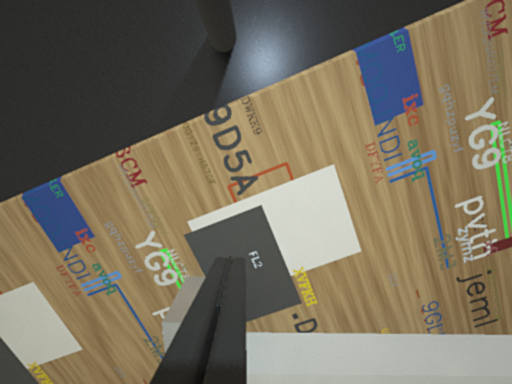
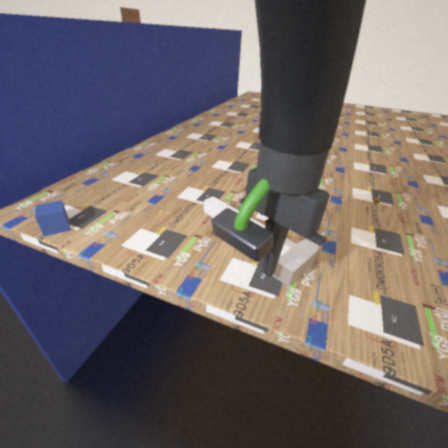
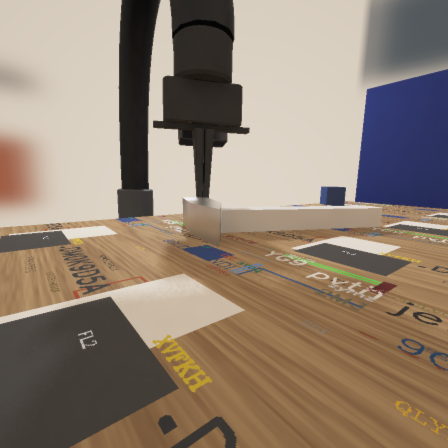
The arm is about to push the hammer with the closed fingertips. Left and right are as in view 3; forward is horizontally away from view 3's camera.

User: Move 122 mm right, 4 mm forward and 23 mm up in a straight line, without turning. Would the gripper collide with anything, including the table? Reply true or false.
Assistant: false
